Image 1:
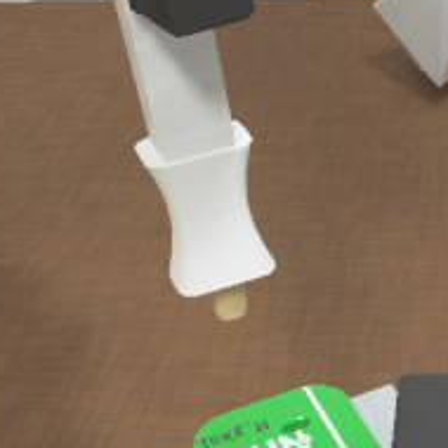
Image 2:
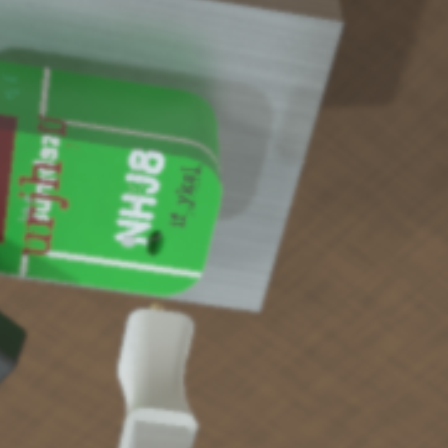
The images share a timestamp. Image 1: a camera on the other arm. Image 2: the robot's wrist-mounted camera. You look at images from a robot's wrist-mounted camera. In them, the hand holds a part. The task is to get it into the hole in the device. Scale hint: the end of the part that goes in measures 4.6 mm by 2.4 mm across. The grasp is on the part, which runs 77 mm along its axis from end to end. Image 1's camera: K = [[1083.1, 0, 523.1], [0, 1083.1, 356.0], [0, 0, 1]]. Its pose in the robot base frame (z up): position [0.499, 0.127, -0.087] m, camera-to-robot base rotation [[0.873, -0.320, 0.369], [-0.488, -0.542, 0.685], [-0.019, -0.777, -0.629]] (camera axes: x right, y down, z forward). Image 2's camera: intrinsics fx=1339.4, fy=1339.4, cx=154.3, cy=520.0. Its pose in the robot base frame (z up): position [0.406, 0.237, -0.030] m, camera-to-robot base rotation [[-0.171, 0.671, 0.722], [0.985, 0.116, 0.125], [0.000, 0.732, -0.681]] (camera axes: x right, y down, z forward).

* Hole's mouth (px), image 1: (295, 425)
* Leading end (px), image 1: (233, 315)
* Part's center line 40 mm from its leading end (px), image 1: (171, 48)
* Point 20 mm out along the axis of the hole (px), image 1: (275, 326)
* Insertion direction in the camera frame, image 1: [0.02, 0.78, 0.63]
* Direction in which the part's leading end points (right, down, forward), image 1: [0.02, 0.78, 0.63]
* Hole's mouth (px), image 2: (155, 243)
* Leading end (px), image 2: (155, 313)
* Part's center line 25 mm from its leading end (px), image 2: (155, 436)
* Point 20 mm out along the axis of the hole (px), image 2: (155, 324)
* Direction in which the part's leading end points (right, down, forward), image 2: [0.00, -0.73, 0.68]
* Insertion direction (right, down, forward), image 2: [0.00, -0.73, 0.68]
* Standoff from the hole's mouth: 24.9 mm
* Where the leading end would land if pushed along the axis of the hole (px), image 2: (155, 211)
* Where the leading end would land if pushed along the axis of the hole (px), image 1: (263, 441)
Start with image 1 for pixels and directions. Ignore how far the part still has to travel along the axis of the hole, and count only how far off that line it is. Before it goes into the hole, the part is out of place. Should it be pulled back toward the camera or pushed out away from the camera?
Pushed out
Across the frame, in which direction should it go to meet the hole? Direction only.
right
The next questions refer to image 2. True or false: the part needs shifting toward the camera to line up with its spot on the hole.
False
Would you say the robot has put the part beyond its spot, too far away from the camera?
No
